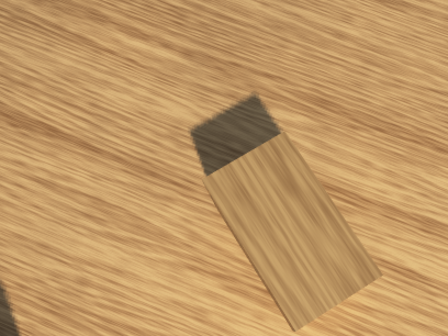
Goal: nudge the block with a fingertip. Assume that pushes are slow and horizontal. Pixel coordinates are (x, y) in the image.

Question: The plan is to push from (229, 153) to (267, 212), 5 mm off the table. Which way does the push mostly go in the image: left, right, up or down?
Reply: down

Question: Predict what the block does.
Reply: It slides along with almost no turn.
